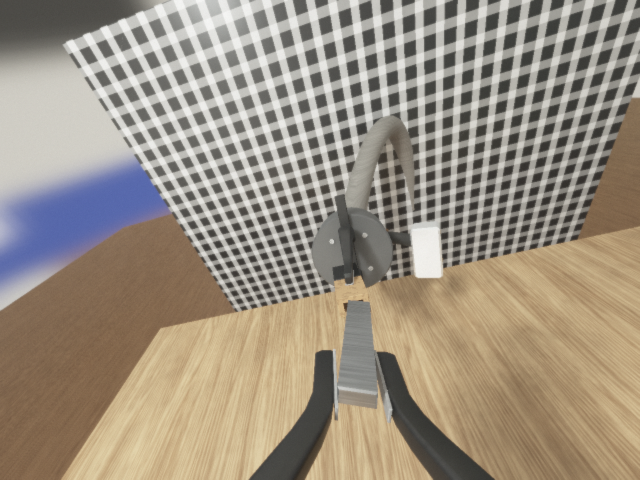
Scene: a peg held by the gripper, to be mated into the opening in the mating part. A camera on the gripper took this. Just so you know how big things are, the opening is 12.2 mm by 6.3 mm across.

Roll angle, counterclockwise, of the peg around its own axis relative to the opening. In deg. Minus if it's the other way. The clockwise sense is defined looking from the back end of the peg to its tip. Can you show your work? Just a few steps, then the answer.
Across its tip, its midline runs from [349, 304] to [368, 306]
Matched to the opening, that would run from [349, 306] to [368, 304]
So it's rolled about 13° clockwise
=> -13
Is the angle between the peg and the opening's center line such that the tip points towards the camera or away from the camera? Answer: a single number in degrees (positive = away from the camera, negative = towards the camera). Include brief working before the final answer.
Tip at [358, 305]
50 mm back along its center line: [357, 365]
If it were straight, that would be at [380, 378]
The difference has a component of 15.7 px towards the camera
At about 2.35 px/mm, that's 15.7 / 2.35 = 6.7 mm
Its back end leans asin(6.7 / 50) = 8° that way, so its tip points away from the camera
=> 8
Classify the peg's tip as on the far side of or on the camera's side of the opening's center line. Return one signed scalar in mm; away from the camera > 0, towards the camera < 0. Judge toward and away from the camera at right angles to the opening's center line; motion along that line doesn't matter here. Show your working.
Tip at [358, 305], opening at [354, 305]
Gap along the axis ≈ 9.4 mm
Pushed straight in, it lands at [356, 297]
Its miss has a component of 7.9 px towards the camera
Scale that way ≈ 1.51 px/mm
Offset = 7.9 / 1.51 = 5.2 mm
=> -5.2
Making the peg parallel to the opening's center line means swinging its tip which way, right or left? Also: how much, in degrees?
Left, 7°
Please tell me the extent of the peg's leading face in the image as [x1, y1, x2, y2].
[348, 300, 368, 310]
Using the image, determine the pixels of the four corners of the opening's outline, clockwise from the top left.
[343, 303], [363, 299], [365, 308], [345, 312]
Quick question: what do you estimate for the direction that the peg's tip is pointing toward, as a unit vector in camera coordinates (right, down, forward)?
[0.18, -0.19, 0.96]
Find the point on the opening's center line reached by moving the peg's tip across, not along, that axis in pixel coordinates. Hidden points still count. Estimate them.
[356, 314]
